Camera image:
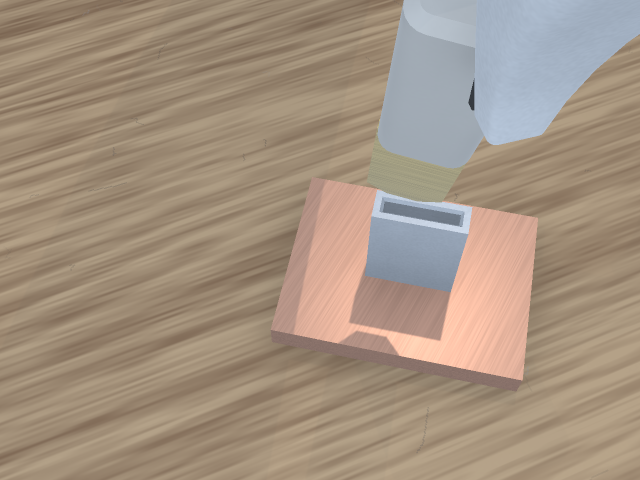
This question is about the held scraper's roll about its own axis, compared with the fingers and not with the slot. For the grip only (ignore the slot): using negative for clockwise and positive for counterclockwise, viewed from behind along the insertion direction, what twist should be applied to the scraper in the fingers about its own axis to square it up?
33°
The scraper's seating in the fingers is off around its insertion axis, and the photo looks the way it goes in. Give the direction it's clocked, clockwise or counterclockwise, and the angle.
clockwise, 33°
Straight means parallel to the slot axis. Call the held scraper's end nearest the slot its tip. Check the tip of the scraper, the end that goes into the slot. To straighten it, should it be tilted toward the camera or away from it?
Toward the camera
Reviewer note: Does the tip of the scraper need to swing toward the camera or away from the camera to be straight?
The tip needs to swing 21° toward the camera.
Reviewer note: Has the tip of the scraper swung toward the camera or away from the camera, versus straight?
The tip has swung 21° away from the camera.
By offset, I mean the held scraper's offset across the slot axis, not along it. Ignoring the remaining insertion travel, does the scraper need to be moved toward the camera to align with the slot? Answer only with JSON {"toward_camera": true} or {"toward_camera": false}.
{"toward_camera": false}
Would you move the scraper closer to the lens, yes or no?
No
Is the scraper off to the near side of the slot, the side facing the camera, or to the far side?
near
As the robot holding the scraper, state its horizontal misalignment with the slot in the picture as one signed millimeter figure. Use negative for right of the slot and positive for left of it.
+6.0 mm
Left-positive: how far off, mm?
6.0 mm
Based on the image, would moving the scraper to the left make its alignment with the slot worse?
Yes
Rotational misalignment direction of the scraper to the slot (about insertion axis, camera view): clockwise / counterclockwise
clockwise
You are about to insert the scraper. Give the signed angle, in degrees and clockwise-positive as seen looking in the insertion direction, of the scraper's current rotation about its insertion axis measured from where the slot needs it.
+4°
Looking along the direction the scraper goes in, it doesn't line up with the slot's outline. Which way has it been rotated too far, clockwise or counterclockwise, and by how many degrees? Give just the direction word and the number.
clockwise 4
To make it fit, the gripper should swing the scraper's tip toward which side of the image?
Right
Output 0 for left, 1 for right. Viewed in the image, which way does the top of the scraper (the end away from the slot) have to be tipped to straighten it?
0
